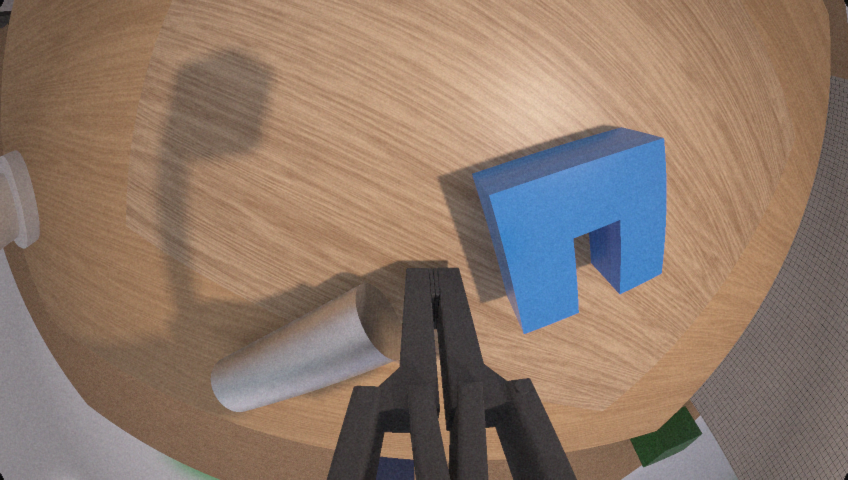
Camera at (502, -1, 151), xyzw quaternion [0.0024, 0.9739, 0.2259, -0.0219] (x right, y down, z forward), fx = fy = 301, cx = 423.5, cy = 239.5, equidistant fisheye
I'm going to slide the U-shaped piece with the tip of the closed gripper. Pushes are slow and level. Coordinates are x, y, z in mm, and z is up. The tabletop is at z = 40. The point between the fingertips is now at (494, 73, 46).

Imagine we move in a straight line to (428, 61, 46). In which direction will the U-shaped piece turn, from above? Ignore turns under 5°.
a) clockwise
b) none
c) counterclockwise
c

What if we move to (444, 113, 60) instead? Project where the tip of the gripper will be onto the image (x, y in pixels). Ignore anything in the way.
(532, 362)

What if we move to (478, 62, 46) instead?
(470, 263)

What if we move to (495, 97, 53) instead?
(429, 338)

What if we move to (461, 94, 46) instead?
(499, 318)

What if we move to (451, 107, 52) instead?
(516, 345)

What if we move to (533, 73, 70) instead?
(329, 324)
